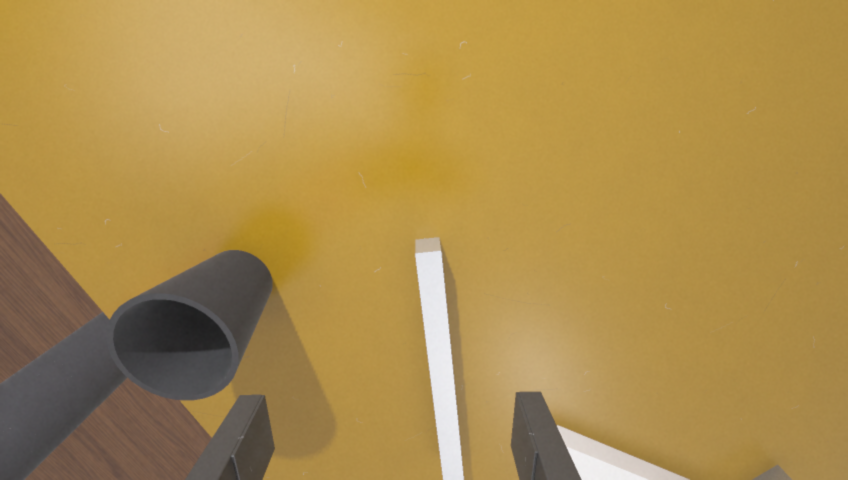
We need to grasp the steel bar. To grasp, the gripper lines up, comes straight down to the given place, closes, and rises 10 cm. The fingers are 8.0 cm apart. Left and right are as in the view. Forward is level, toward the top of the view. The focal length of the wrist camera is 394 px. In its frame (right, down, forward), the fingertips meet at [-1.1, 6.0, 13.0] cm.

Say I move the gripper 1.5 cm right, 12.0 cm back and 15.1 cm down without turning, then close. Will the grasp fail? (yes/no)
no
